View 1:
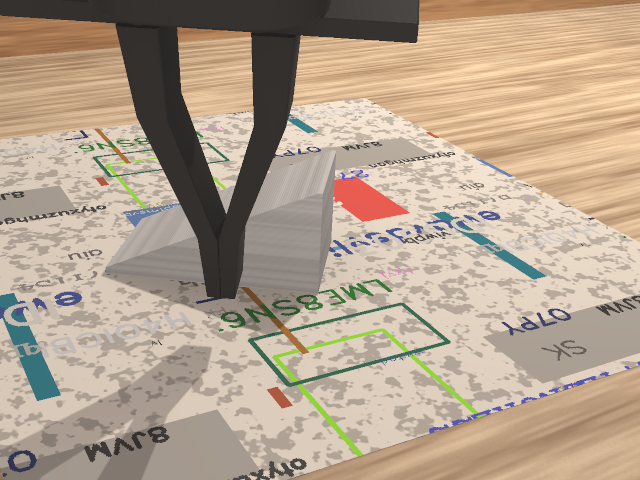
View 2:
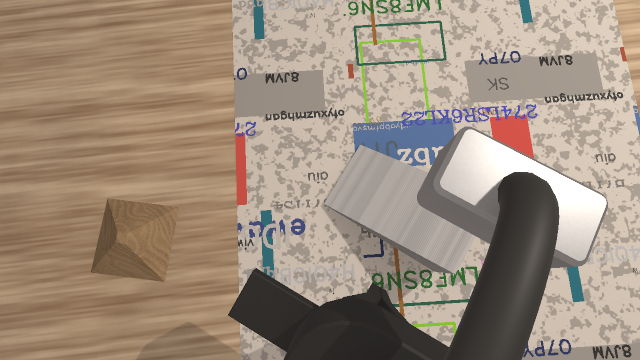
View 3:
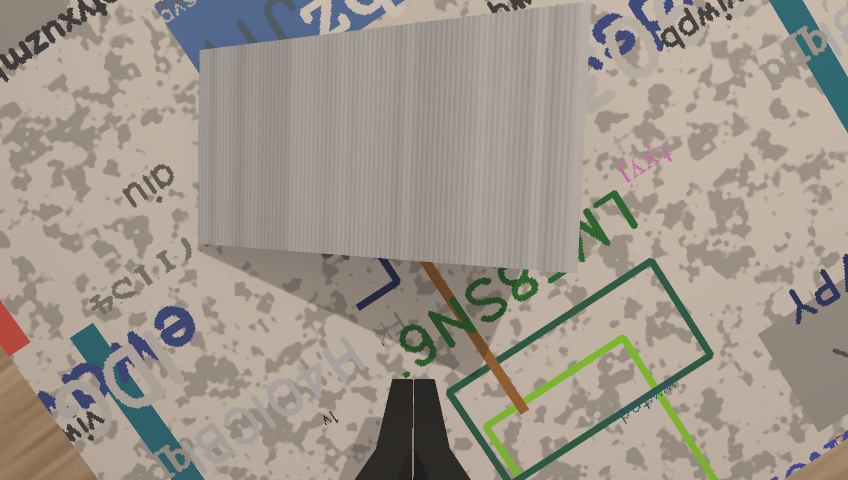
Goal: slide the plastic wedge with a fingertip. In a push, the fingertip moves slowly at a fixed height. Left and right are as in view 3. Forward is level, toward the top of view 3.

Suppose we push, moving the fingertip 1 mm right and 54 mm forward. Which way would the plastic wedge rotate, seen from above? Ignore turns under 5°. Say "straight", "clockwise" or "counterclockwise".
straight
